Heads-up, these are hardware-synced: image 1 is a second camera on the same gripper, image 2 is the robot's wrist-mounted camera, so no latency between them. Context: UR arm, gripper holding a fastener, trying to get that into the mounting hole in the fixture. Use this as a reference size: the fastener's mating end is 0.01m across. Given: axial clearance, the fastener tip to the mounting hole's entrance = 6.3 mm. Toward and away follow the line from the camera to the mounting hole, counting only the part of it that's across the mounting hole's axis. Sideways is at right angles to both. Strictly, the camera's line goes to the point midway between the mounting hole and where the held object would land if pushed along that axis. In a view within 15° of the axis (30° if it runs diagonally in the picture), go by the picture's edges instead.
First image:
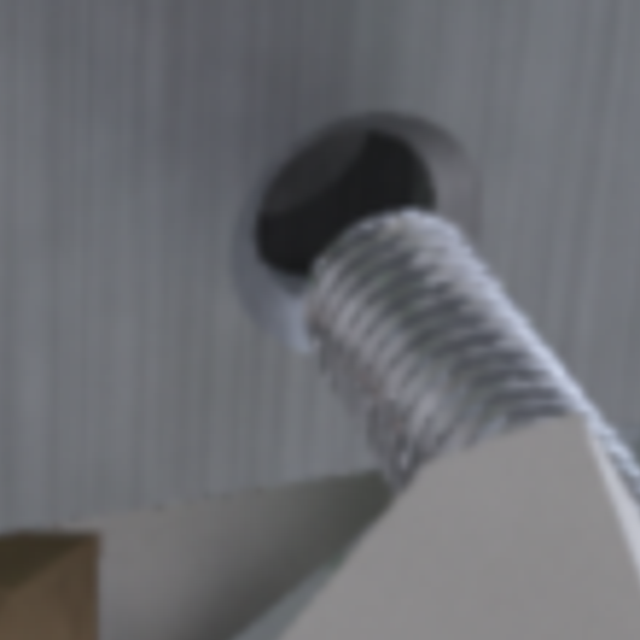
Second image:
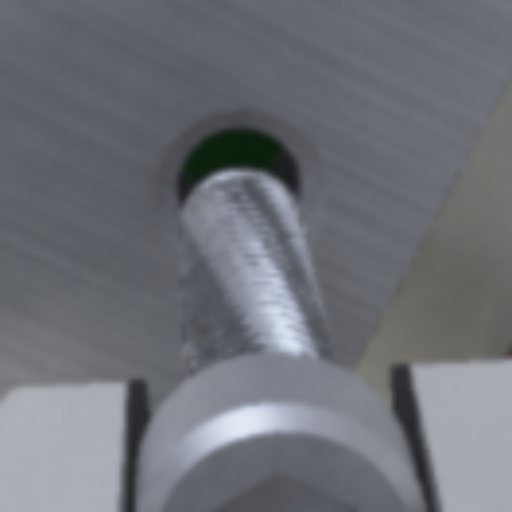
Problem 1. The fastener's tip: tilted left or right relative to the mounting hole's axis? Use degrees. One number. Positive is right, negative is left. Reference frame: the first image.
+2
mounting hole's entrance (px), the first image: [359, 235]
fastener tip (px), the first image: [390, 294]
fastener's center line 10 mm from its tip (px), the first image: [460, 400]
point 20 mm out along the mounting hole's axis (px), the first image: [514, 443]
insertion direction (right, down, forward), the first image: [-0.36, -0.42, 0.83]
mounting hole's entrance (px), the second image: [241, 195]
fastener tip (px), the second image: [240, 227]
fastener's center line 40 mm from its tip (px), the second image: [274, 481]
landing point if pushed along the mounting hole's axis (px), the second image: [234, 202]
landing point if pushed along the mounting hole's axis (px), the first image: [345, 233]
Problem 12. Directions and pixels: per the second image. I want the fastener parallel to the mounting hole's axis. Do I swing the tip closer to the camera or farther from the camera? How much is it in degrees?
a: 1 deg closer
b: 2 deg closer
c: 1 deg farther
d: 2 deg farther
d
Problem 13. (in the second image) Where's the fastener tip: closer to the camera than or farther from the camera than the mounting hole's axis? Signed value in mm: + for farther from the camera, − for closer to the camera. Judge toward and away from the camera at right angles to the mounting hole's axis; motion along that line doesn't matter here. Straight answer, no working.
+0.5
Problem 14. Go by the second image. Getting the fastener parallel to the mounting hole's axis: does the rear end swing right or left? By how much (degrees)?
right, 2 deg
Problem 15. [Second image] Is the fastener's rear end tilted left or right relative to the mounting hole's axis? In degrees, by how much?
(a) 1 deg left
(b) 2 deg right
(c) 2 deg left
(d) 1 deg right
c
